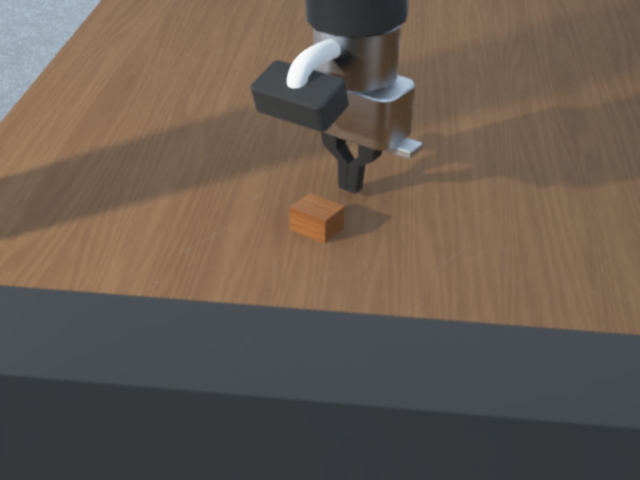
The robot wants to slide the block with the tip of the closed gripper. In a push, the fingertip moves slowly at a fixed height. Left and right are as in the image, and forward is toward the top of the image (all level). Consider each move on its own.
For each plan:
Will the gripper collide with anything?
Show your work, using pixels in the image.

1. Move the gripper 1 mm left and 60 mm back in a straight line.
Path of the gripper's tip: [350, 188] to [350, 228]
Height above the table: 6 mm to 6 mm
After 49 mm, a finger hits the block at [343, 206].
Answer: Yes

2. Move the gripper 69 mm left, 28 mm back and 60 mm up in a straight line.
Path of the gripper's tip: [350, 188] to [261, 136]
Height above the table: 6 mm to 66 mm
Nothing is in the way.
Answer: No
